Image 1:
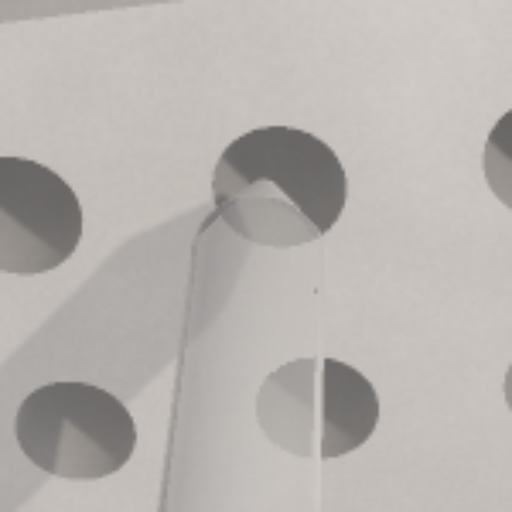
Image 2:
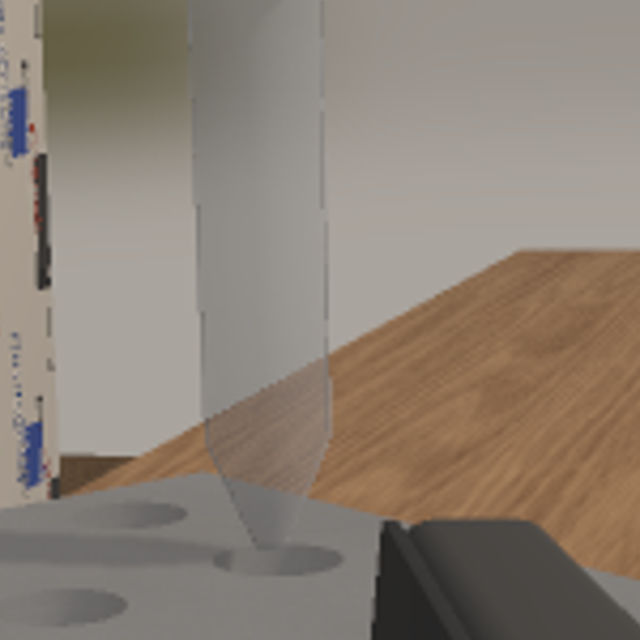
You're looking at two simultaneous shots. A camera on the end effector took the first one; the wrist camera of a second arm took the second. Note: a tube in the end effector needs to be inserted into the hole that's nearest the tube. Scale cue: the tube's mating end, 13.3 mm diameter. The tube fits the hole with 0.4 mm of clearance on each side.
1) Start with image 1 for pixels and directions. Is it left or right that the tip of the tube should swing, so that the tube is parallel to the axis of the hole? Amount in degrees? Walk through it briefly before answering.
Tip at (263, 193)
30 mm back along its center line: (250, 361)
If it were straight, that would be at (243, 352)
The difference has a component of 8.1 px right
At about 10.99 px/mm, that's 8.1 / 10.99 = 0.7 mm
Its tail end leans asin(0.7 / 30) = 1° that way, so its tip points left
So: right, 1°

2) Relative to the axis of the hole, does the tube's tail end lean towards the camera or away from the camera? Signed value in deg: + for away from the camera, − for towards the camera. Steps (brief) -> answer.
If it were straight, the tube would be seen about 29° from end-on
It's seen about 30° from end-on
Its tail end leans 30 - 29 = 1° away from the camera, so its tip points towards the camera
So: 1

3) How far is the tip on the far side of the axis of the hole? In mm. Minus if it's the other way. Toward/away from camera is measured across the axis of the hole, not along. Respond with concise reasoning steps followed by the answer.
Image 1: tip at (263, 193), hole at (279, 188)
Image 2: tip at (270, 546), hole at (278, 559)
Let g be the gap along the axis, d the offset away from image 1's camera, and s the offset to the right in image 1
s ≈ -1.6 mm
In image 1 it looks 0.7 mm out along the axis: 0.47 g + 0.88 d + 0.01 s = 0.7
In image 2 it looks 1.4 mm out along the axis: 0.97 g - 0.1 d - 0.23 s = 1.4
Solving: g = 1.1 mm, d = 0.2 mm
So: 0.2

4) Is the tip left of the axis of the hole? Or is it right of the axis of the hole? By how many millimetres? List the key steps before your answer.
Tip at (263, 193), hole at (279, 188)
Gap along the axis ≈ 1.1 mm
Pushed straight in, it lands at (264, 188)
Its miss has a component of 15.0 px left
Scale that way ≈ 9.59 px/mm
Offset = 15.0 / 9.59 = 1.6 mm
So: left, 1.6 mm
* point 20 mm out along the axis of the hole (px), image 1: (268, 288)
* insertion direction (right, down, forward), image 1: [0.04, -0.62, 0.78]
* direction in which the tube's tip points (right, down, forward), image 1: [0.02, -0.65, 0.76]
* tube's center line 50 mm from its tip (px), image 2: (256, 70)
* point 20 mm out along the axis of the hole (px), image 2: (276, 375)
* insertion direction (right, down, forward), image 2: [0.06, 0.96, 0.29]
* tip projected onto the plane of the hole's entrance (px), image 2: (270, 556)
